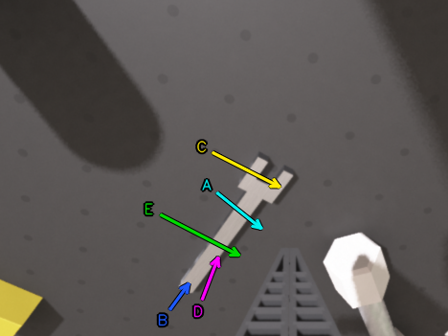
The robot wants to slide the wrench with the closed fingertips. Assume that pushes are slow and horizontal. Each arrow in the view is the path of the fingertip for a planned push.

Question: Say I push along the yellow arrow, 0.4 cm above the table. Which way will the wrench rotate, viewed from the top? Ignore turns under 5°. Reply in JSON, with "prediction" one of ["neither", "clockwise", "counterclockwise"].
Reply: {"prediction": "clockwise"}

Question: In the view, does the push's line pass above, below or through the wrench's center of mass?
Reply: Above it

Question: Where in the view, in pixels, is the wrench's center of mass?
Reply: (230, 227)

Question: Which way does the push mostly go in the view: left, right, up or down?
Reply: right

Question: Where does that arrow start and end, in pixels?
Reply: From (213, 152) to (279, 186)
